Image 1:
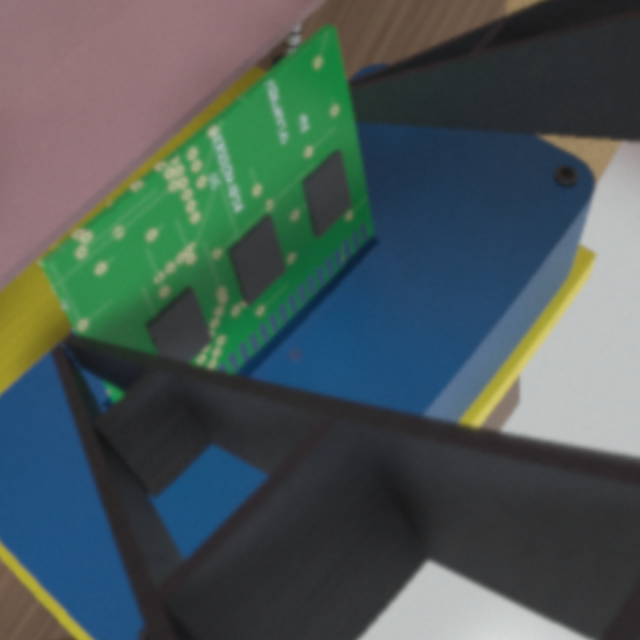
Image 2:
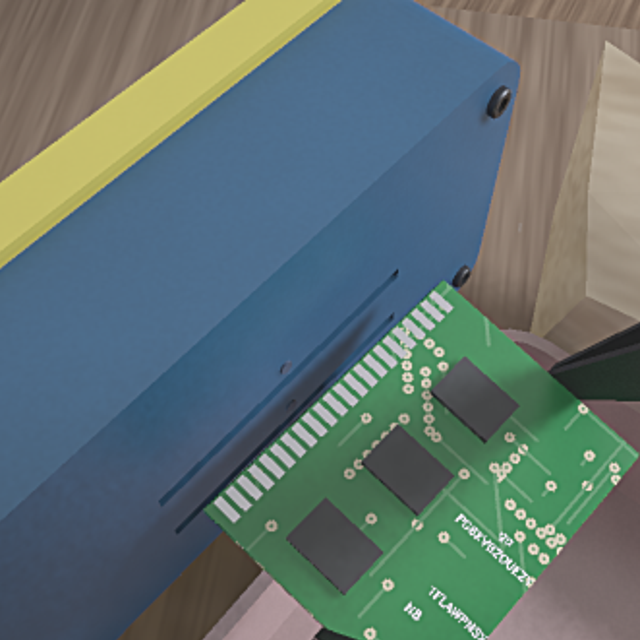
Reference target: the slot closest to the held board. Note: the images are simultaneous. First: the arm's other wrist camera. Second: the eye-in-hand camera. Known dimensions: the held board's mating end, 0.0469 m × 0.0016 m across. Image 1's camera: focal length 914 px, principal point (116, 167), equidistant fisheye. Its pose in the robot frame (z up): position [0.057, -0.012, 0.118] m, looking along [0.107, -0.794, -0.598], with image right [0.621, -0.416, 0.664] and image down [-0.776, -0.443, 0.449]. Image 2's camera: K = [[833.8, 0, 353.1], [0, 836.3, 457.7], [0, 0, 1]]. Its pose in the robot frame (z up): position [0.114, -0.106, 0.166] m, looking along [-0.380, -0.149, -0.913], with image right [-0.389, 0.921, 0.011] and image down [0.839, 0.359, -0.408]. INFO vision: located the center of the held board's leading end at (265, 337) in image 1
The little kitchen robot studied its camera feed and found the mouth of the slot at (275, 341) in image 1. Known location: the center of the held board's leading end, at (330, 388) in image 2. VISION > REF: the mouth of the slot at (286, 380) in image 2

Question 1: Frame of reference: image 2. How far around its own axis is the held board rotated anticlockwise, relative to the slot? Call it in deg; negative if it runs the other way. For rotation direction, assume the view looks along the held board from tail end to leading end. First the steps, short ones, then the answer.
Across its leading end, its midline runs from (205, 507) to (439, 283)
Matched to the slot, that would run from (205, 507) to (439, 283)
So it's rolled about 0°
Answer: 0

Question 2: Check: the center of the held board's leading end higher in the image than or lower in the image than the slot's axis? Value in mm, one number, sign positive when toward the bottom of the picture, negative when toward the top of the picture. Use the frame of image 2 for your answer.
-2.8

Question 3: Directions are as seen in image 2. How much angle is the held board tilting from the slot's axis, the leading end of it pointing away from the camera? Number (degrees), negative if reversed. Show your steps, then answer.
If it were straight, the held board would be seen about 71° from end-on
It's seen about 80° from end-on
Its tail end leans 80 - 71 = 9° further from the camera, so its leading end points nearer to the camera
Answer: -9

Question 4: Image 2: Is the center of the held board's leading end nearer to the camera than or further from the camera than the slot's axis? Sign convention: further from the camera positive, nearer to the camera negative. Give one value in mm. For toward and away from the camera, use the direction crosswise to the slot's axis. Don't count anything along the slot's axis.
0.0

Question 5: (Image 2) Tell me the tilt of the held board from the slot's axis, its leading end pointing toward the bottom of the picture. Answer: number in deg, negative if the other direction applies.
-5

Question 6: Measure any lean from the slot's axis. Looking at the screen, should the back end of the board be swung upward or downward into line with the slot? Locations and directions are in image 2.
upward
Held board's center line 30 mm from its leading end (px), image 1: (215, 176)
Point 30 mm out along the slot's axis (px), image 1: (257, 211)
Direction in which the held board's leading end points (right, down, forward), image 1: [0.30, 0.74, 0.60]
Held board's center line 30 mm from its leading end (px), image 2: (496, 542)
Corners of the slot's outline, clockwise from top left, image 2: (158, 501), (398, 268), (397, 277), (161, 507)
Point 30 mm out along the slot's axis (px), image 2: (461, 517)
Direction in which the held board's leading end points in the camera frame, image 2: [-0.73, -0.68, 0.10]
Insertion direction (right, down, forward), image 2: [-0.76, -0.60, 0.26]
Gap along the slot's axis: 5.6 mm
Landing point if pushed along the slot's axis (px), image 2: (299, 364)
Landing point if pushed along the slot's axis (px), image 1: (268, 357)
